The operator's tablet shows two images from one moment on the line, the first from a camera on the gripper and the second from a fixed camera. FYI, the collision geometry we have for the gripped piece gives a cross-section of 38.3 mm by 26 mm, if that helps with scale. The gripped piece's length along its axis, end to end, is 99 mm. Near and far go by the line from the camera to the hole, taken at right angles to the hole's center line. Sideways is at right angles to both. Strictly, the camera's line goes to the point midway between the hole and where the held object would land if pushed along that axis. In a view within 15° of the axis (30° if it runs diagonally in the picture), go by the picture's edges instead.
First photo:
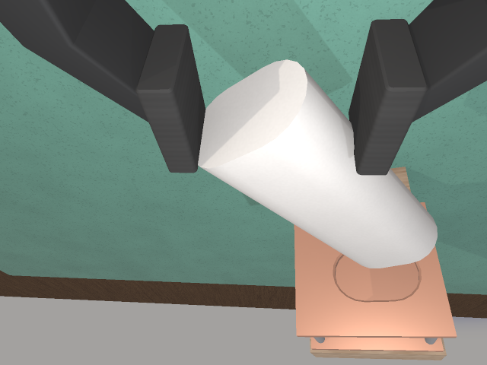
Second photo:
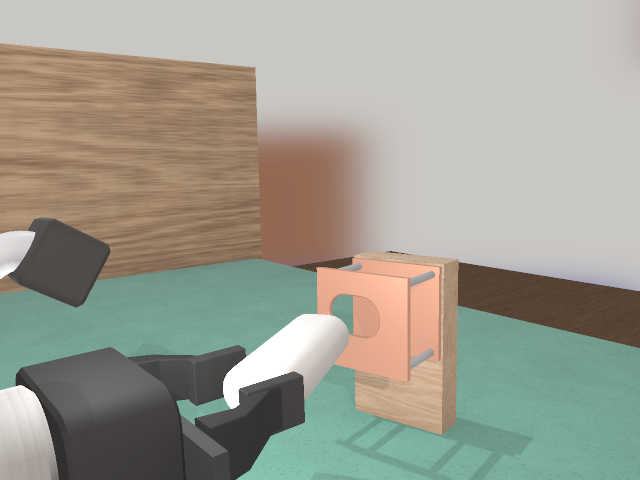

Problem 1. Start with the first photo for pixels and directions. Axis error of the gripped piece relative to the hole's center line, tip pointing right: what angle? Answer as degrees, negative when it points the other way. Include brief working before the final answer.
Tip at (389, 236)
50 mm back along its center line: (334, 191)
If it were straight, that would be at (390, 175)
The difference has a component of 56.7 px left
At about 3.16 px/mm, that's 56.7 / 3.16 = 17.9 mm
Its tail end leans asin(17.9 / 50) = 21° that way, so its tip points right
Answer: 21
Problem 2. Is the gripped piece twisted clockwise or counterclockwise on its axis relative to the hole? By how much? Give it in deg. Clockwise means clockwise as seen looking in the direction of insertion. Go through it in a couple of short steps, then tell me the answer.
Across its tip, its midline runs from (349, 245) to (436, 226)
Matched to the hole, that would run from (349, 245) to (436, 226)
So it's rolled about 0°
Answer: 0 degrees
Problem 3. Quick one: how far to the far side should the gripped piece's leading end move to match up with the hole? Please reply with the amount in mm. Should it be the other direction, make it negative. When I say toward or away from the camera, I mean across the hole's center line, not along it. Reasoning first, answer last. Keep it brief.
The first photo: tip at (389, 236), hole at (375, 272)
The second photo: tip at (319, 334), hole at (353, 316)
Let g be the gap along the axis, d the offset away from the first photo's camera, and s the offset to the right in the first photo
s ≈ 6.5 mm
In the first photo it looks 14.9 mm out along the axis: 0.31 g + 0.95 d - 0.05 s = 14.9
In the second photo it looks 23.8 mm out along the axis: 0.6 g + 0.44 d + 0.67 s = 23.8
Solving: g = 27.2 mm, d = 7.2 mm
Answer: -7.2
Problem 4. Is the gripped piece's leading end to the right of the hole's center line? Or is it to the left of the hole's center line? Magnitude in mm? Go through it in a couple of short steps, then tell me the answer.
Tip at (389, 236), hole at (375, 272)
Gap along the axis ≈ 27.1 mm
Pushed straight in, it lands at (389, 258)
Its miss has a component of 14.2 px right
Scale that way ≈ 2.18 px/mm
Offset = 14.2 / 2.18 = 6.5 mm
Answer: 6.5 mm right
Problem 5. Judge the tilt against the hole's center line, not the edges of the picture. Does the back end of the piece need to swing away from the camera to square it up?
Yes
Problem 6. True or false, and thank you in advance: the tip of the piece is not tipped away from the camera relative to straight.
False
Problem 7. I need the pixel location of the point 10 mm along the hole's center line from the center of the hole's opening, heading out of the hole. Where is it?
(374, 265)
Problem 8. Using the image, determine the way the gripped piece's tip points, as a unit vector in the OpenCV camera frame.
[0.64, 0.41, 0.65]
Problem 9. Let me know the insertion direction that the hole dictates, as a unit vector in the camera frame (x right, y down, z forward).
[0.32, 0.51, 0.80]
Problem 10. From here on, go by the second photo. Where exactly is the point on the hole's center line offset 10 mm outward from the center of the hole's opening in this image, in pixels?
(344, 319)
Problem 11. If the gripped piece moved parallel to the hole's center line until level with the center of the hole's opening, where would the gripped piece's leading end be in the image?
(343, 324)
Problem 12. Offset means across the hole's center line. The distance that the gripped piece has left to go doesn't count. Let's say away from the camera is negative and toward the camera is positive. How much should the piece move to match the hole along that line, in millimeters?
+9.5 mm
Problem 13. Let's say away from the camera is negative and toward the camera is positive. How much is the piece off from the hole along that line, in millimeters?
-9.5 mm
